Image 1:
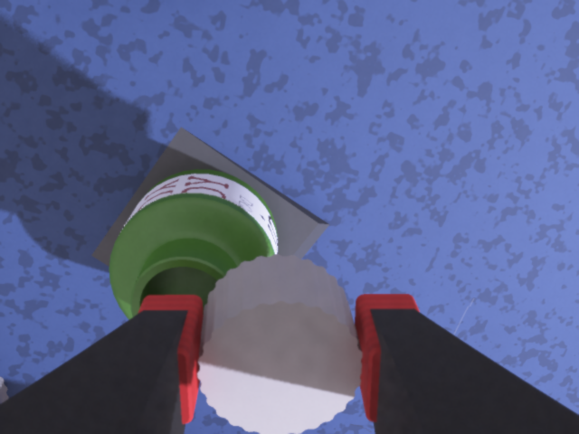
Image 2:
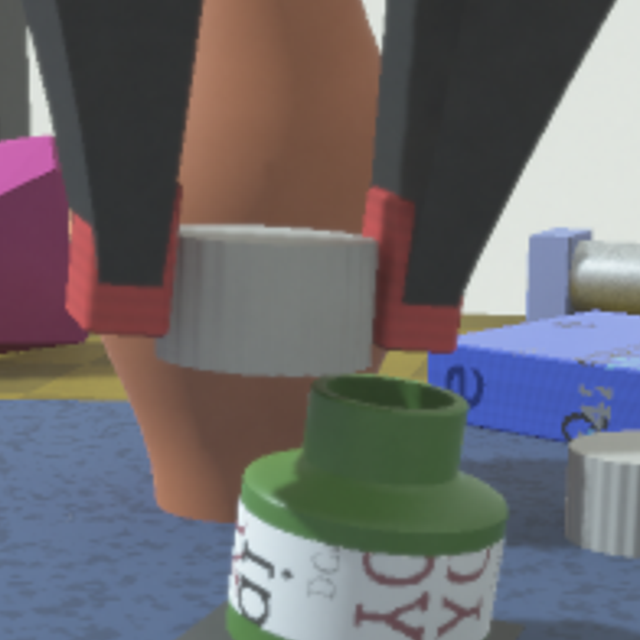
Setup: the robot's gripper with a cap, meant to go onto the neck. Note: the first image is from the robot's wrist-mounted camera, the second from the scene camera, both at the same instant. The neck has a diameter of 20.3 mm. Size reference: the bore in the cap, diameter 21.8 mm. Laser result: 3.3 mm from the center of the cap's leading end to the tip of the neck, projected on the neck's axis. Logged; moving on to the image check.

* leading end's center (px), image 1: (276, 318)
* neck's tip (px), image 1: (184, 307)
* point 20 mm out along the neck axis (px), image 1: (166, 368)
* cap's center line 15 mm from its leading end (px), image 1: (281, 371)
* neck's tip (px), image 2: (389, 392)
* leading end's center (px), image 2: (262, 358)
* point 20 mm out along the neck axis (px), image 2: (412, 235)
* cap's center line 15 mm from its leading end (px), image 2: (268, 236)
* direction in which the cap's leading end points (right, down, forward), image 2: [-0.05, 0.96, 0.26]
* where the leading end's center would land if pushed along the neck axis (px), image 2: (259, 384)
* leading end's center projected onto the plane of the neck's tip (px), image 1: (277, 310)
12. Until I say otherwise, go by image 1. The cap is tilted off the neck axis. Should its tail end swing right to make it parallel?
no
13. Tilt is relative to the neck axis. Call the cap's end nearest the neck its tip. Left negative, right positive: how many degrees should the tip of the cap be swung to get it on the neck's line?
3°
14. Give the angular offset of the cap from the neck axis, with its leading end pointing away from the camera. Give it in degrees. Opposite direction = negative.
-4
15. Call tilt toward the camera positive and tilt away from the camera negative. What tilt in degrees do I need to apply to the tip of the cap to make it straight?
-4°
